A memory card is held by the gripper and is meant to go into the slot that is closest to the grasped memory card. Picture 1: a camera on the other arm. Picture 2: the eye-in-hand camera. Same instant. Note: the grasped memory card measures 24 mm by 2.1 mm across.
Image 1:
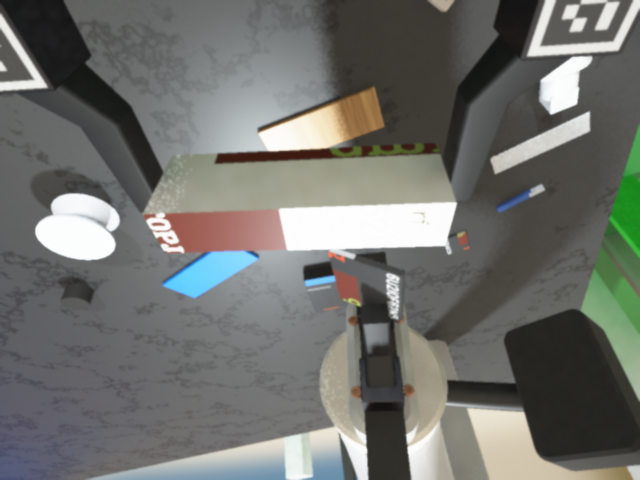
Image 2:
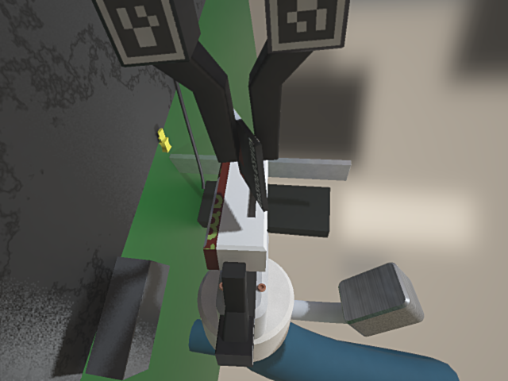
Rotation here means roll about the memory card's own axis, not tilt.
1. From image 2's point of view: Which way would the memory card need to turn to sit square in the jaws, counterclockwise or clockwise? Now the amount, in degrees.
Clockwise, 26 degrees
